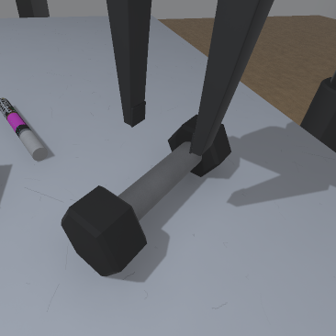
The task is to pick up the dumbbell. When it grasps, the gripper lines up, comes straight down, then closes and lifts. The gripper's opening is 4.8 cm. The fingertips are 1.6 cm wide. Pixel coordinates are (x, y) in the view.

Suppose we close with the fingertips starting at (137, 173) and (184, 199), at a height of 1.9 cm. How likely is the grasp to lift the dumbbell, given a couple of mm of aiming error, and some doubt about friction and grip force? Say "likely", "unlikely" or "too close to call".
likely
